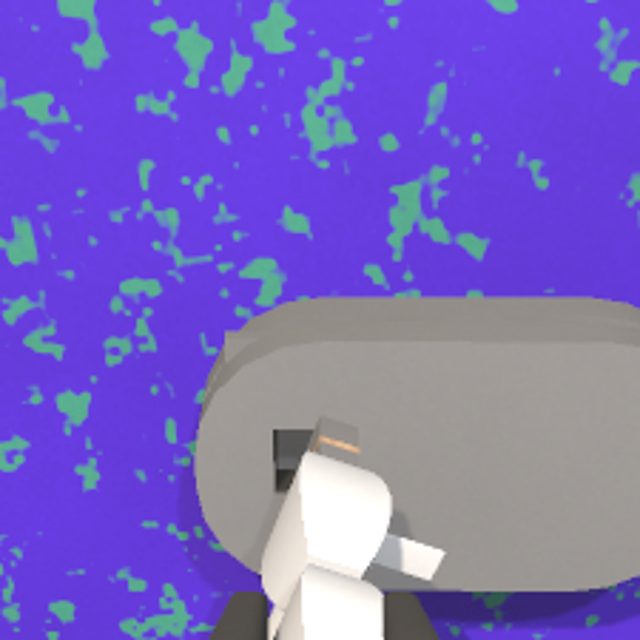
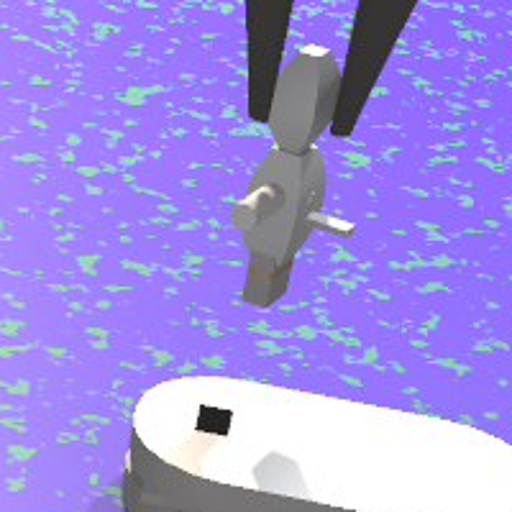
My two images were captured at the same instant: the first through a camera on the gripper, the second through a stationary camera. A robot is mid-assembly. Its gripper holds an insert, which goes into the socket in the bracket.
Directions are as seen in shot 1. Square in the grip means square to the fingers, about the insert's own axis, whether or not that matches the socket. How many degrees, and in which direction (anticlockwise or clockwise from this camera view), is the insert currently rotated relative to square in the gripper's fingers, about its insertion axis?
20°, clockwise

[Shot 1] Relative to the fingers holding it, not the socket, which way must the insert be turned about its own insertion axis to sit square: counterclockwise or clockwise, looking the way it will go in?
Counterclockwise

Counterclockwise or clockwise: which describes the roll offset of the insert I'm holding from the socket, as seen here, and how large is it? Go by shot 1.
Clockwise, 20°.

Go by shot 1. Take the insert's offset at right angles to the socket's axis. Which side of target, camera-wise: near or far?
Near.

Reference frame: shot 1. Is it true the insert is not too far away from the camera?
Yes

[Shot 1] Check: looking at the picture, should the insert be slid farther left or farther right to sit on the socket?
Farther left

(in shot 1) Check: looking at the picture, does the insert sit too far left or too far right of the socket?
Too far right
